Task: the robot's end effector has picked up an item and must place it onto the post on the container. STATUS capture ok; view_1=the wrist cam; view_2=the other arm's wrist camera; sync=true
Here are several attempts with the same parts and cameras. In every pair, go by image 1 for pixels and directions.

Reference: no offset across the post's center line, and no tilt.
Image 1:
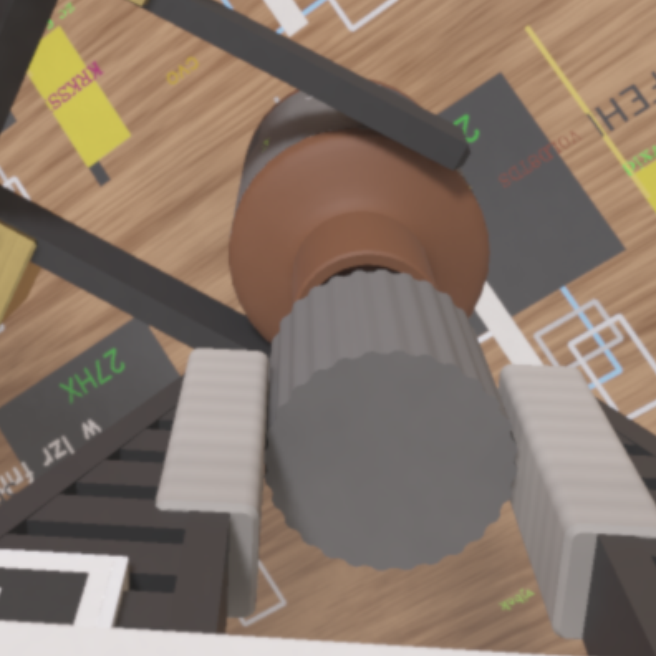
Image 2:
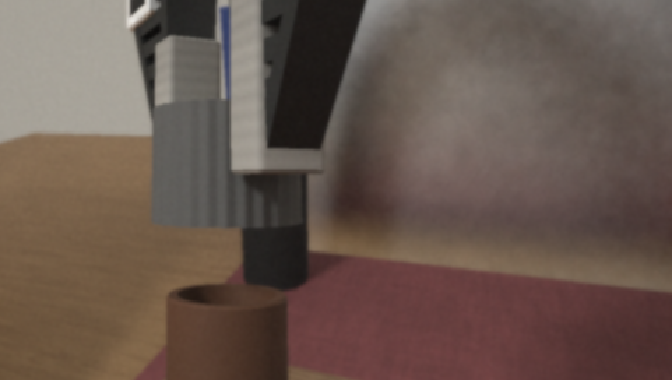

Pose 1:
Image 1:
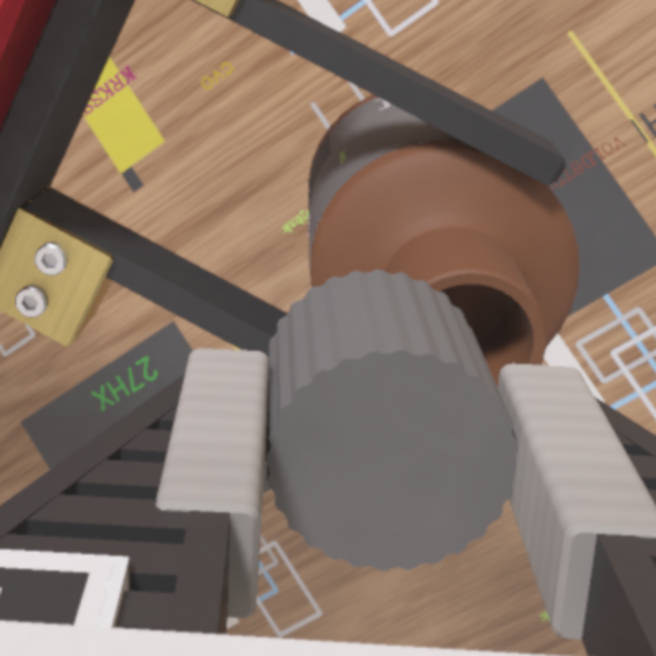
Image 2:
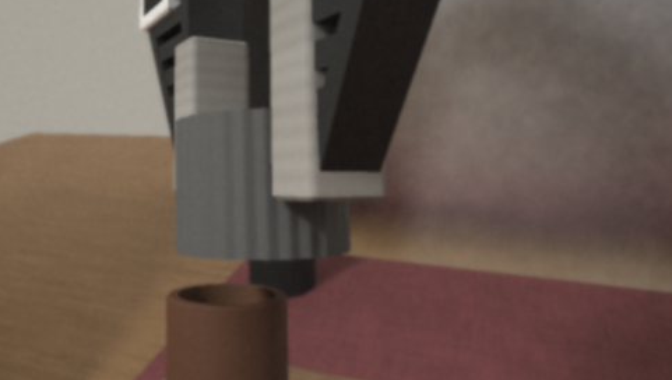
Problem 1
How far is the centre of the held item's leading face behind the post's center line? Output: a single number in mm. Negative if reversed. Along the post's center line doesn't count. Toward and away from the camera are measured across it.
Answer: -4.4

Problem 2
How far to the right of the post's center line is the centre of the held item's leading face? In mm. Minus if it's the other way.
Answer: -12.4
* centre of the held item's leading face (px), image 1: (371, 367)
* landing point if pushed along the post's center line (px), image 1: (366, 333)

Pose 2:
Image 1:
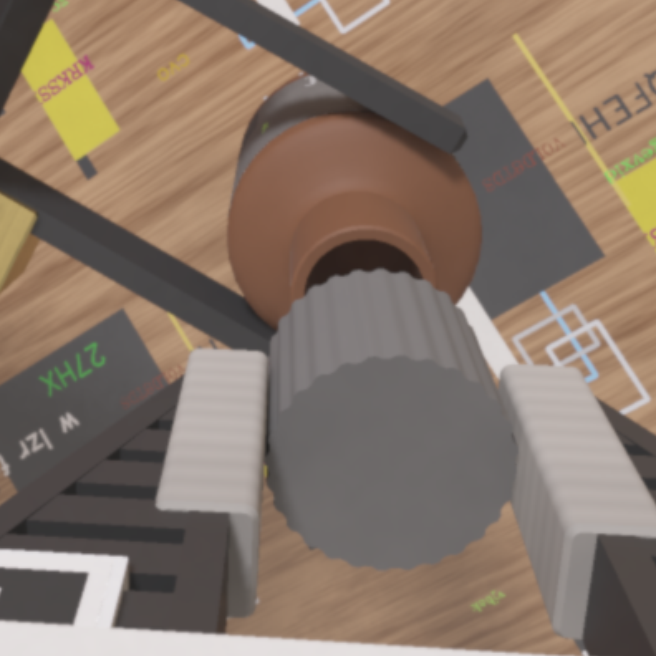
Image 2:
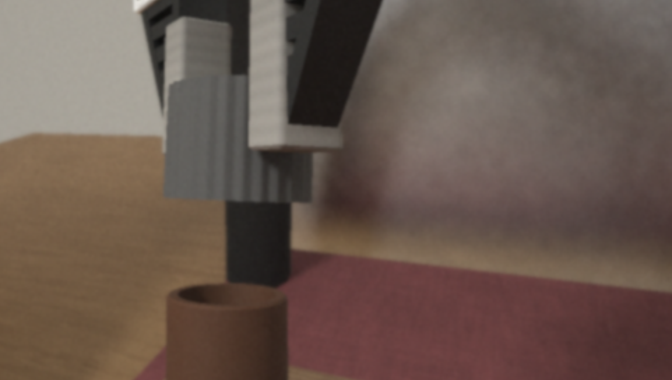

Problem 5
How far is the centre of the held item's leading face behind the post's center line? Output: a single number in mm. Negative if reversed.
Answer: 1.9

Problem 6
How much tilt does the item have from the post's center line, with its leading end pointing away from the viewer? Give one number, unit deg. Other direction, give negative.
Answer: -3

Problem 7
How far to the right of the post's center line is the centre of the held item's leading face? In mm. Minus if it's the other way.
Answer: -0.6
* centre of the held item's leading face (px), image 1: (373, 365)
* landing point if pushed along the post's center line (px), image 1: (362, 309)

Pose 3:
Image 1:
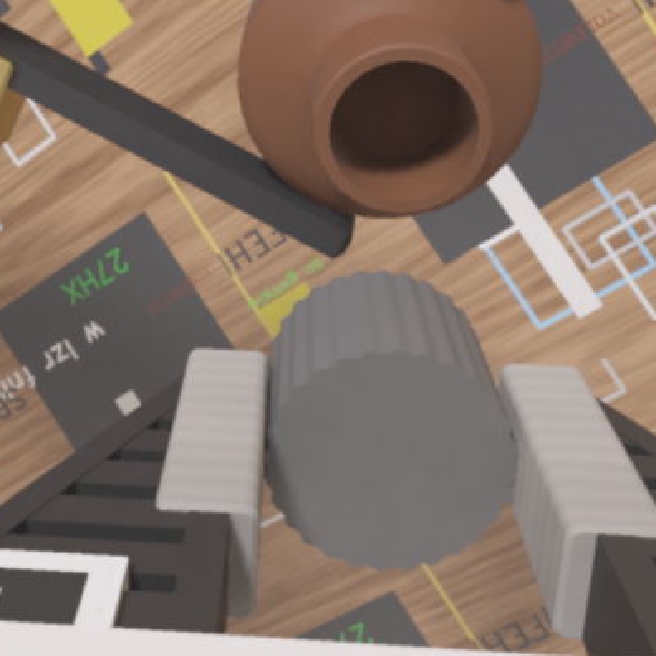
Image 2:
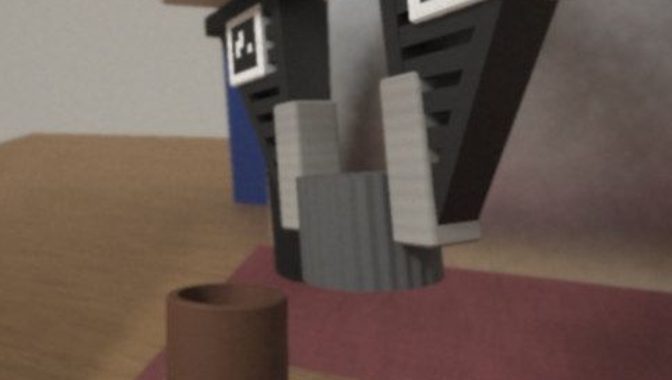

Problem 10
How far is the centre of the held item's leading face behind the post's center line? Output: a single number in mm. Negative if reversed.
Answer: 28.6

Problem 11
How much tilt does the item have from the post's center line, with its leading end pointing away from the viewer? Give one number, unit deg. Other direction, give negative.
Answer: 3

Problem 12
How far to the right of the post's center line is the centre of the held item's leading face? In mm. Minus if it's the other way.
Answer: -8.0
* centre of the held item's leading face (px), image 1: (374, 367)
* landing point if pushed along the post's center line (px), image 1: (374, 363)

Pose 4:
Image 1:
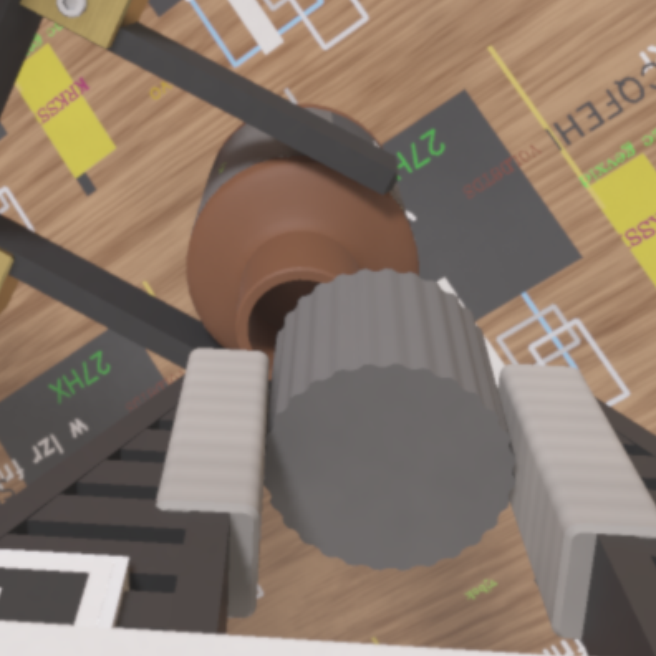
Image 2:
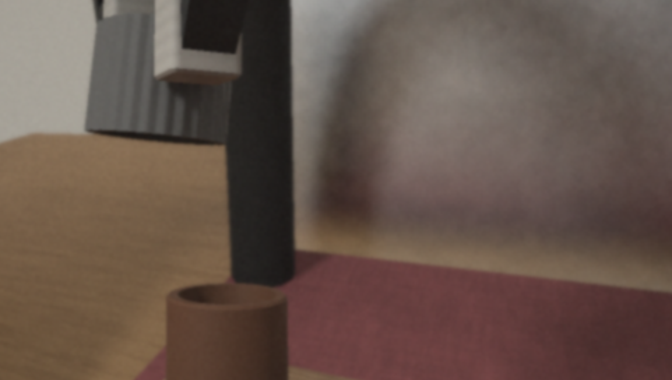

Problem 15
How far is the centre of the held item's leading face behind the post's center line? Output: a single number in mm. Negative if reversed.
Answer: -8.6

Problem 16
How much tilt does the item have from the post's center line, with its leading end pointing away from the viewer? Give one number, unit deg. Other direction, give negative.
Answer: -4

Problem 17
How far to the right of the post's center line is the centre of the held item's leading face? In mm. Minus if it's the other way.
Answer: 10.1
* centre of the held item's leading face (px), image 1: (380, 363)
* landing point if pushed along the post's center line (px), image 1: (365, 273)

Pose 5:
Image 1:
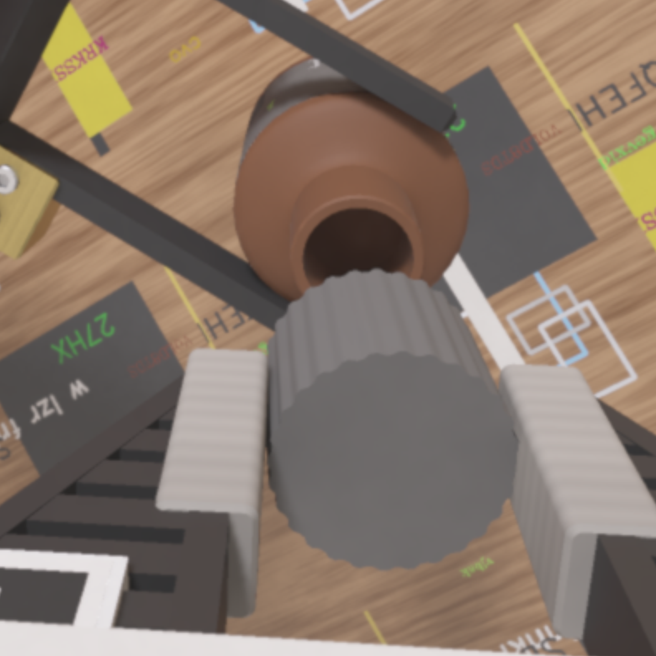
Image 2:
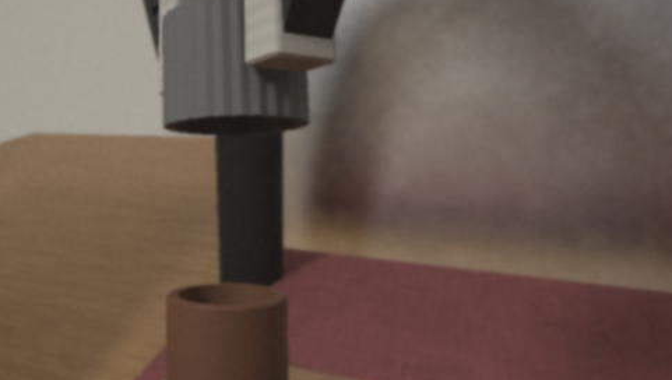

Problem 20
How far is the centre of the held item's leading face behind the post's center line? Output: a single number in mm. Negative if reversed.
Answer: 1.8

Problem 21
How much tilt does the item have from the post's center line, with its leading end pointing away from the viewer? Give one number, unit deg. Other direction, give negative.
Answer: -1

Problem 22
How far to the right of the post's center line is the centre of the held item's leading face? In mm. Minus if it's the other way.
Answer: -0.5
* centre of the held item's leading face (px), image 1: (369, 367)
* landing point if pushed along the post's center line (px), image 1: (356, 271)
